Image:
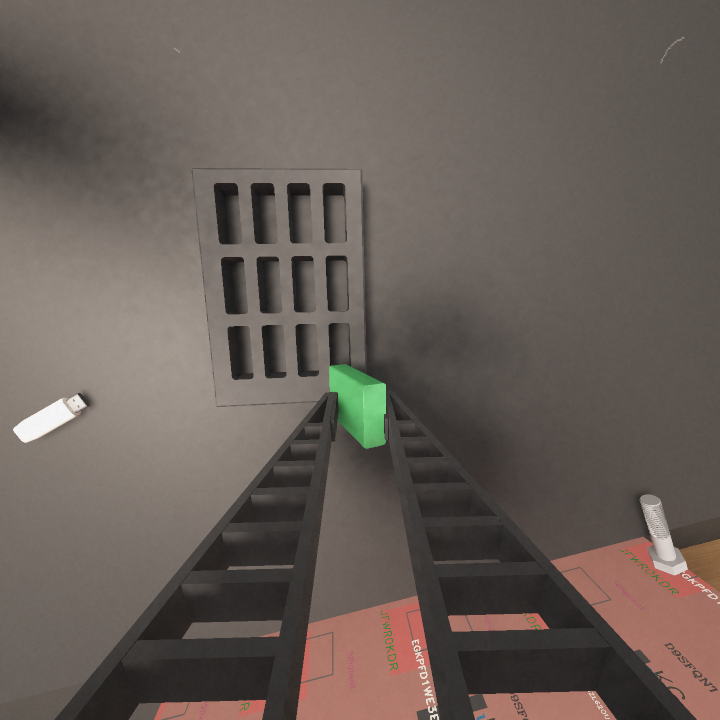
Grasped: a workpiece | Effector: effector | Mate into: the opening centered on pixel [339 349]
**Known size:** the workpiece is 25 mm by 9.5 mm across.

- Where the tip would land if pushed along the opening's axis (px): (338, 388)
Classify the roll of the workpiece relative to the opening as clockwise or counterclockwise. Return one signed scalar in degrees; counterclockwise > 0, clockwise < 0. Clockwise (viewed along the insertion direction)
0.0
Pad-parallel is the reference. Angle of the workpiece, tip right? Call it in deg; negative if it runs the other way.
-23.7
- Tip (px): (339, 389)
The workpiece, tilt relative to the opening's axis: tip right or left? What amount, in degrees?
Left, 19.4°
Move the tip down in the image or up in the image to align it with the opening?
Up
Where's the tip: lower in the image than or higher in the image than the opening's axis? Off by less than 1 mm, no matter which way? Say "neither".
Lower
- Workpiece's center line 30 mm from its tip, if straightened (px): (340, 409)
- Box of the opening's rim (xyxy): [328, 322, 351, 375]
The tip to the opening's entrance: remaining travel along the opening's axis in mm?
Hard to tell when looking along the axis: probably 0 to 11 mm. A side view would help.
